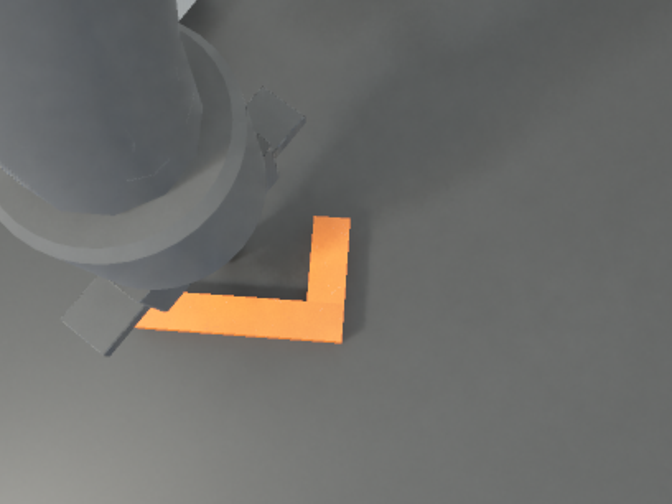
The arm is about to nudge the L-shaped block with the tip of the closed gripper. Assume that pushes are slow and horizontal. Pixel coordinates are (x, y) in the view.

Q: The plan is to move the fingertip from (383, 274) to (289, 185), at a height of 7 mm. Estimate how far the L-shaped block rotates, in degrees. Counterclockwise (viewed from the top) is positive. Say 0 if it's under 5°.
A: 33
